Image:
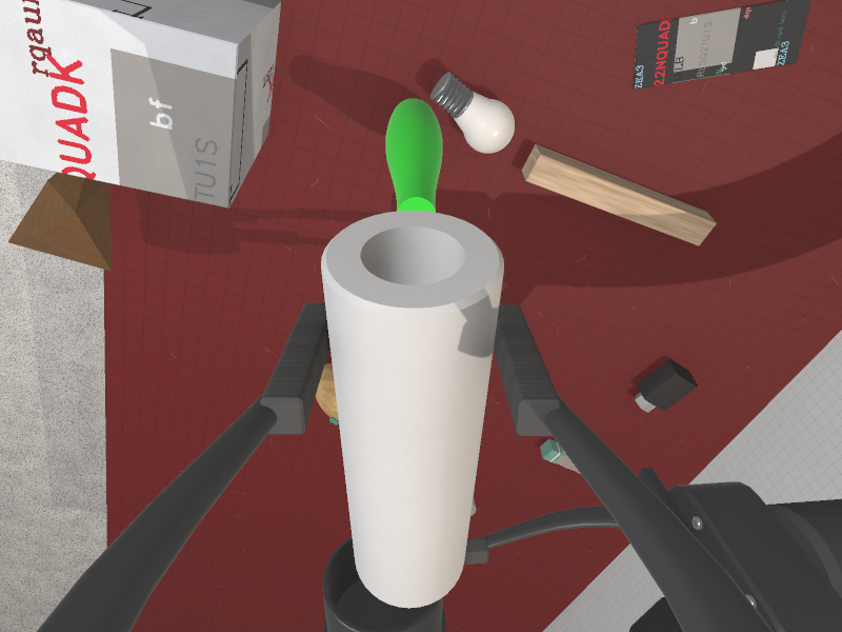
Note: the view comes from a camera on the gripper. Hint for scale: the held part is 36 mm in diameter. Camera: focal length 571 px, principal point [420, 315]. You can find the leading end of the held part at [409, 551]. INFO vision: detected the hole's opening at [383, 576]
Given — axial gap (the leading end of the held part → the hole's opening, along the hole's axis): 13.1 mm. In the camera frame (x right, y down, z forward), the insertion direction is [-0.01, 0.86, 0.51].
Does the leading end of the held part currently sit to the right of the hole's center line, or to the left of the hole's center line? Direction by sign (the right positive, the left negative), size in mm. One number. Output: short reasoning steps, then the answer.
Tip at [409, 551], hole at [383, 576]
Gap along the axis ≈ 13.1 mm
Pushed straight in, it lands at [409, 576]
Its miss has a component of 26.2 px to the right
Scale that way ≈ 2.95 px/mm
Offset = 26.2 / 2.95 = 8.9 mm
Answer: 8.9

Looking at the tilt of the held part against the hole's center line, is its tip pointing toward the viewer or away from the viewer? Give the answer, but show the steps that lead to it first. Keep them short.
Tip at [409, 551]
50 mm back along its center line: [410, 458]
If it were straight, that would be at [410, 435]
The difference has a component of 21.1 px toward the viewer
At about 2.55 px/mm, that's 21.1 / 2.55 = 8.3 mm
Its tail end leans asin(8.3 / 50) = 10° that way, so its tip points away from the viewer
Answer: away
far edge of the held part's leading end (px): [408, 502]
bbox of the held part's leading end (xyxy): [354, 502, 464, 607]
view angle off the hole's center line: 35°
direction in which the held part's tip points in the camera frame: [-0.02, 0.77, 0.64]
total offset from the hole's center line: 8.9 mm
